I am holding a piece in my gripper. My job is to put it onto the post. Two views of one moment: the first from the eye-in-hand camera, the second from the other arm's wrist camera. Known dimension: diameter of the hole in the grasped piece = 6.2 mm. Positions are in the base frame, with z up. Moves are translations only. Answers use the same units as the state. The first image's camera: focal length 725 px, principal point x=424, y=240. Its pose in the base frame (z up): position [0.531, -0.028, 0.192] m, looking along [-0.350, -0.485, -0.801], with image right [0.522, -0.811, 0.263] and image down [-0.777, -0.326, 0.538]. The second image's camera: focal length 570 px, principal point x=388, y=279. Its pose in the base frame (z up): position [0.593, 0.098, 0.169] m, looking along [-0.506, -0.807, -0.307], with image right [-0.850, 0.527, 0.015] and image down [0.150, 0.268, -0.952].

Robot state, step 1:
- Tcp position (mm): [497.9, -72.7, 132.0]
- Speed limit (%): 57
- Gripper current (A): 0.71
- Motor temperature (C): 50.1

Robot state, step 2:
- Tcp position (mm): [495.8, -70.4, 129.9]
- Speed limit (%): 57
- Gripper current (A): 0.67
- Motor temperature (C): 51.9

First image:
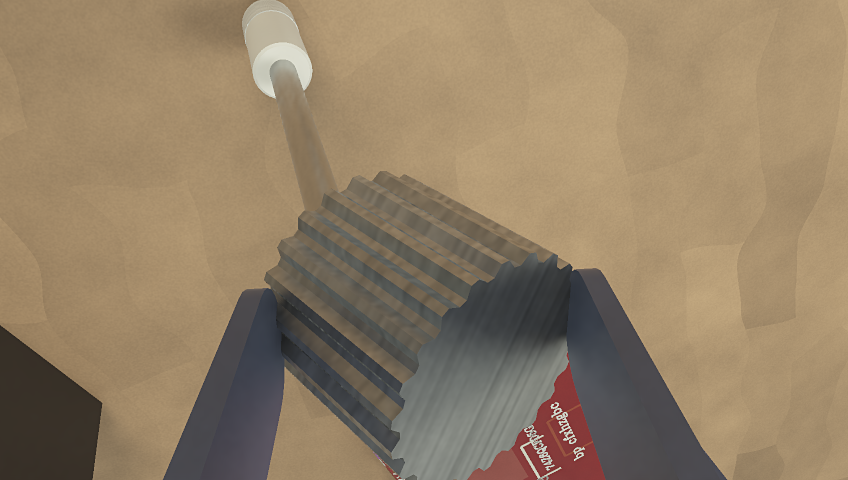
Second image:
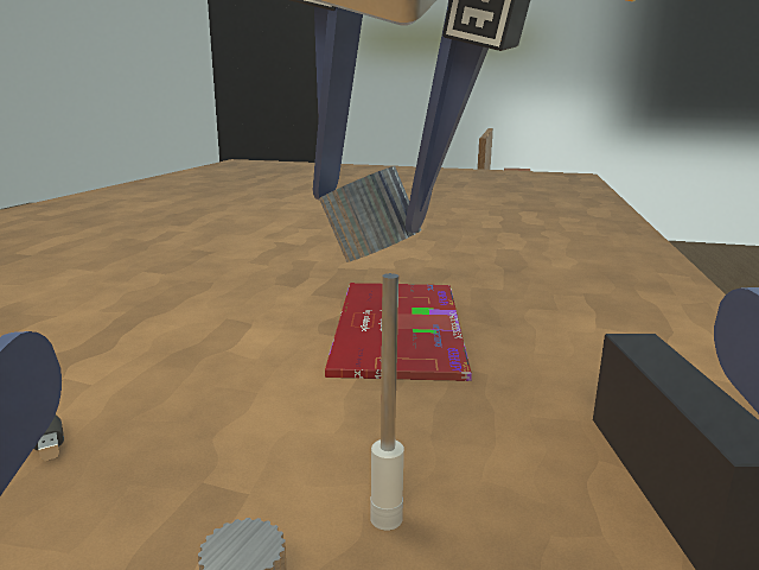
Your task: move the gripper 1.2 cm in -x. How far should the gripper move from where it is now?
[-12.0, 0.0, 0.0]
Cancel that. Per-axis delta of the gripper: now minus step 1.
[-2.1, 2.3, -2.1]
